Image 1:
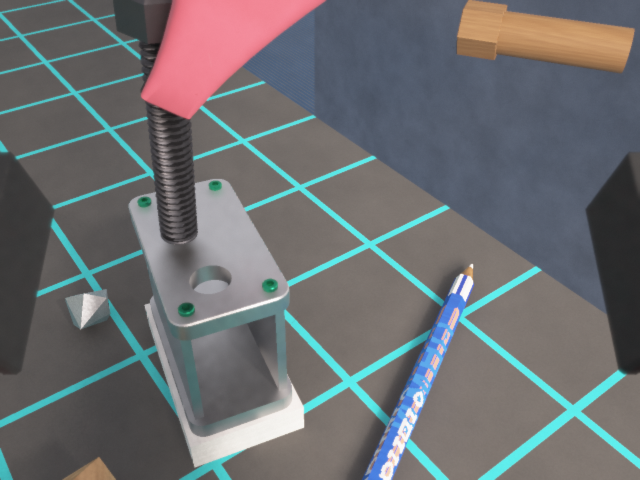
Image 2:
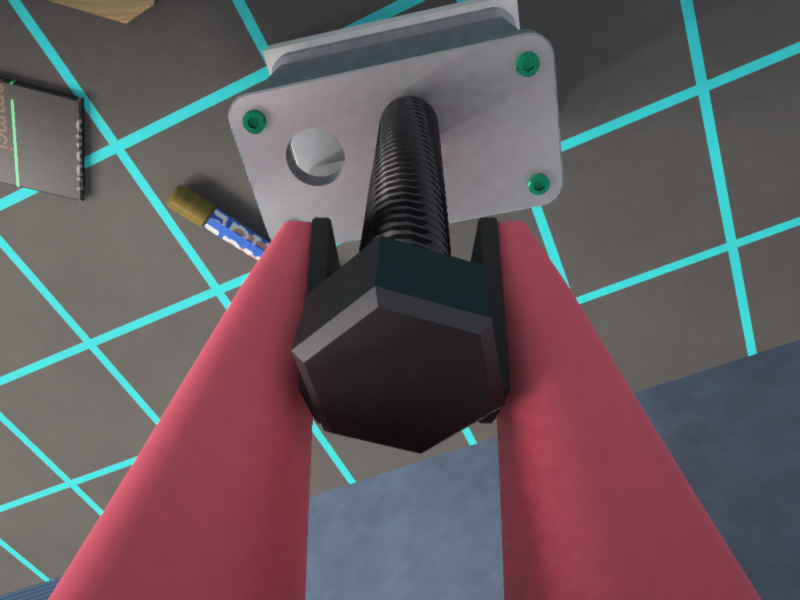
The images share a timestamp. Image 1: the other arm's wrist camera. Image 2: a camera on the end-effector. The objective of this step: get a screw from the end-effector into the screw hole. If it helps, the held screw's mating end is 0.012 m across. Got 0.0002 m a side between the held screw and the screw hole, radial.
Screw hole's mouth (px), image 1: [210, 279]
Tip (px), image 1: [179, 234]
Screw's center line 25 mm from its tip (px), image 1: [173, 167]
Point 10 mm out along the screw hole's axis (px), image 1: [207, 253]
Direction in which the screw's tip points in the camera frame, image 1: [-0.07, 0.77, 0.64]
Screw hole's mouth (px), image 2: [315, 157]
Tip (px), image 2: [408, 123]
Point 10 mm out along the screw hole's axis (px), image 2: [308, 173]
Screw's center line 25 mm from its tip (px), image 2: [407, 172]
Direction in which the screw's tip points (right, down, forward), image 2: [0.01, -0.56, 0.83]
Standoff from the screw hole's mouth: 3.0 mm
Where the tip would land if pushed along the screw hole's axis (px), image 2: [408, 120]
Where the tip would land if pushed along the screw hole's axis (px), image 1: [180, 241]
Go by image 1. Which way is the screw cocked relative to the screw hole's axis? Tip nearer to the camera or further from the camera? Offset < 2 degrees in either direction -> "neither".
neither
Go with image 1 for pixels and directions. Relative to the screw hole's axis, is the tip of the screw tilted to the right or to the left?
Left
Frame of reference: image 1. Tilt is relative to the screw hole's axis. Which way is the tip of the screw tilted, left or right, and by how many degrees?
Left, 3 degrees
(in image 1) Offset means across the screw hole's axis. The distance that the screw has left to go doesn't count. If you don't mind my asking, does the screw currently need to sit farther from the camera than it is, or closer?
closer
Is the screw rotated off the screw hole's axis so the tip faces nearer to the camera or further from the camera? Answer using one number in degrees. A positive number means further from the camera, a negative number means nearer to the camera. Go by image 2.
-4
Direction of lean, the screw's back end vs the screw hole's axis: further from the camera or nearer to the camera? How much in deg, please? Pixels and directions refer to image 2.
4 degrees further
